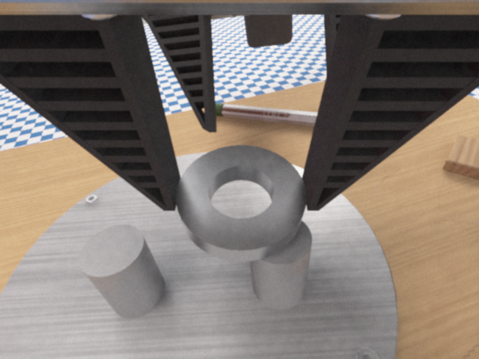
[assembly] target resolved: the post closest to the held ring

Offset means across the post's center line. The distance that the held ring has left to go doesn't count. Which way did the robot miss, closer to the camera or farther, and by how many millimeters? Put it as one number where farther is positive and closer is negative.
+11 mm

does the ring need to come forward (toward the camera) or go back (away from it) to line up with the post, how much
forward, 11 mm

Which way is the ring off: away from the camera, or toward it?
away

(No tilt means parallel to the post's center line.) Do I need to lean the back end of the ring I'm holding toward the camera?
No.

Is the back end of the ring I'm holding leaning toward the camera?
Yes.

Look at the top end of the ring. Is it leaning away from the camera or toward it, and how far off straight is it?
Toward the camera, 10 degrees

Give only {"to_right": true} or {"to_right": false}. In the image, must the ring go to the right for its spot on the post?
{"to_right": true}

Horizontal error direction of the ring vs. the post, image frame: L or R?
L

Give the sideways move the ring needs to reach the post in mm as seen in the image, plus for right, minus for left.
+12 mm

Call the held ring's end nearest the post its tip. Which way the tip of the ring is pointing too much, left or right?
It points too much to the left.
